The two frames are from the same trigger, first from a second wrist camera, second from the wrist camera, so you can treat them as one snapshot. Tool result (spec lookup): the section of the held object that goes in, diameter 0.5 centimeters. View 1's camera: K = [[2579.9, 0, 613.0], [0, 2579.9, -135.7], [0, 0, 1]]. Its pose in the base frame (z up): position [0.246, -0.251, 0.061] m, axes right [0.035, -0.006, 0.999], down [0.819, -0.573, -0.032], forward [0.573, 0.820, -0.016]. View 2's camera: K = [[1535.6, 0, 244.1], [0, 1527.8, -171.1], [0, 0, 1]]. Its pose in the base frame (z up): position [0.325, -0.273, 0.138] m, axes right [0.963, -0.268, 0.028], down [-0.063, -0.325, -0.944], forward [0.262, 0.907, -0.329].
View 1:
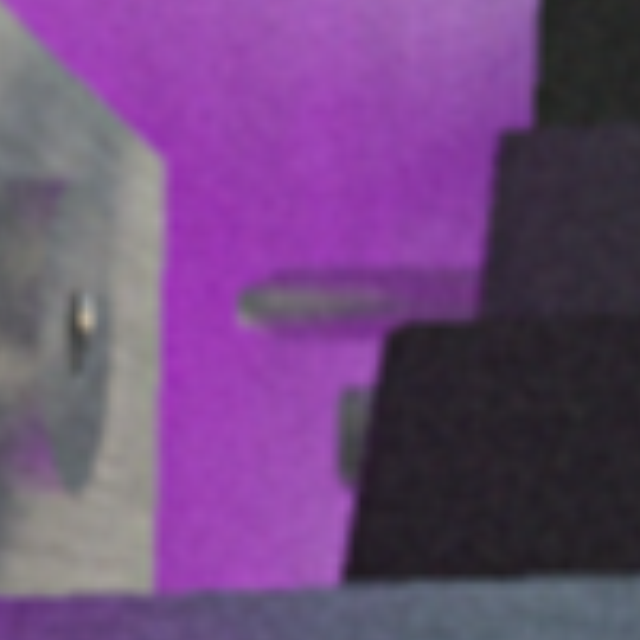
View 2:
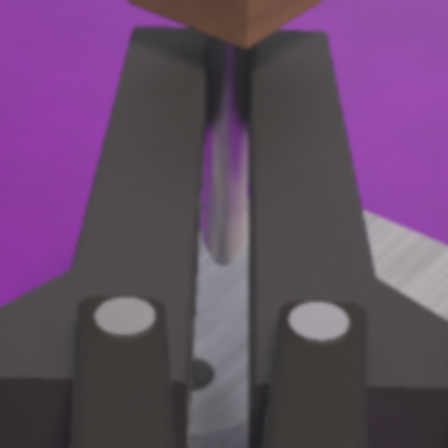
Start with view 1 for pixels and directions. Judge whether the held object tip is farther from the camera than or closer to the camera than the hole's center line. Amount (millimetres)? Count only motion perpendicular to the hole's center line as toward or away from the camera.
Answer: 10 mm farther
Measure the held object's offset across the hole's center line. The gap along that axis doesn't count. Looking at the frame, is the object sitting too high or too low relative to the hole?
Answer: Too high
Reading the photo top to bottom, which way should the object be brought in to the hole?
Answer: Toward the bottom
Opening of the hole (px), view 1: (78, 333)
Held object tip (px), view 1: (240, 305)
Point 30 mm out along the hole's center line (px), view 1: (563, 319)
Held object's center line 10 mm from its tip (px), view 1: (392, 303)
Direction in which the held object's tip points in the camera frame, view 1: [-1.00, 0.02, 0.04]
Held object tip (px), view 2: (222, 259)
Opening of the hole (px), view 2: (188, 373)
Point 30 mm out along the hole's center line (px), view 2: (193, 137)
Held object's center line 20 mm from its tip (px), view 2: (227, 109)
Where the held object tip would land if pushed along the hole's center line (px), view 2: (221, 321)
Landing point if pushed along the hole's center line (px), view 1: (112, 309)
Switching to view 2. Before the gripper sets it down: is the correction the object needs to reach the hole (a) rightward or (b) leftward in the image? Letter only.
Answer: b
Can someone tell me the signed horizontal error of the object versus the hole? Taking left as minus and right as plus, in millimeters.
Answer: +4 mm
